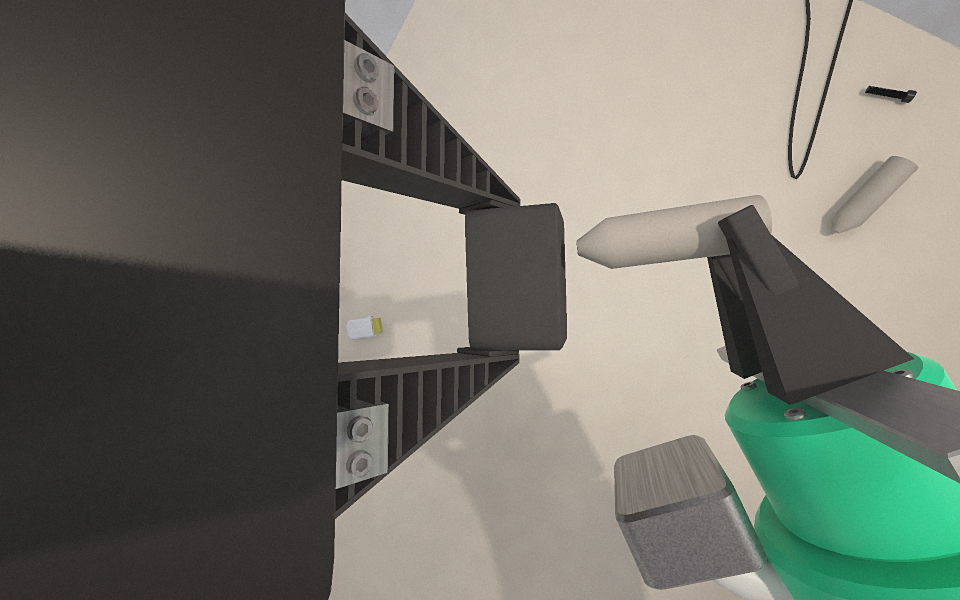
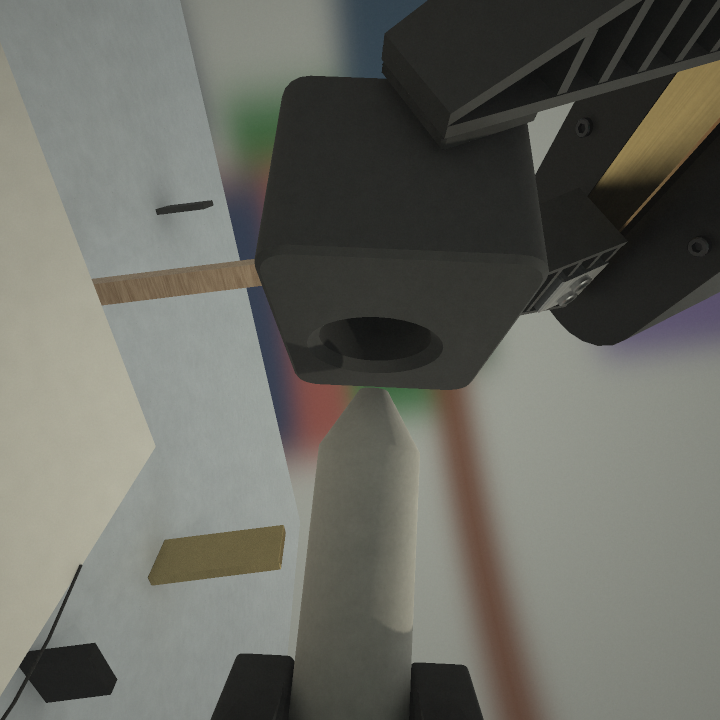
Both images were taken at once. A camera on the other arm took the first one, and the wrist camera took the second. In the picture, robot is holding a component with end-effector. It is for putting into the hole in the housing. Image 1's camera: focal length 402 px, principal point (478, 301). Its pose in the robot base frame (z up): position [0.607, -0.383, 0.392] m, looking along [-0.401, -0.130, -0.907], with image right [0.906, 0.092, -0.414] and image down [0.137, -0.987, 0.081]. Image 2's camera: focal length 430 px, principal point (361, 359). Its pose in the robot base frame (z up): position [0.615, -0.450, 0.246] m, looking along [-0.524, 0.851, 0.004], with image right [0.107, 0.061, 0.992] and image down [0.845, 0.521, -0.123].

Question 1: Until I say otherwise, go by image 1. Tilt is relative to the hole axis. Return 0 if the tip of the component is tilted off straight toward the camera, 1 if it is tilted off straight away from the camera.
0
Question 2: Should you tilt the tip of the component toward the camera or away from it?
away
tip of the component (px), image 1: (577, 248)
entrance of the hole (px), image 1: (563, 269)
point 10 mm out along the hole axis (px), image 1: (592, 268)
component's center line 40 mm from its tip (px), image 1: (701, 230)
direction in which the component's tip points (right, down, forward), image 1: [-0.97, 0.11, 0.23]
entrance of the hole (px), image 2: (374, 349)
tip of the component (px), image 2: (373, 391)
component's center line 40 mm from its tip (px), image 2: (354, 643)
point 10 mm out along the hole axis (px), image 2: (372, 405)
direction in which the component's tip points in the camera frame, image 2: [0.08, -0.95, 0.31]
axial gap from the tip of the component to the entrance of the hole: 5 mm
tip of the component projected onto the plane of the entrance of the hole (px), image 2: (374, 365)
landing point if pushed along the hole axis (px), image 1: (562, 248)
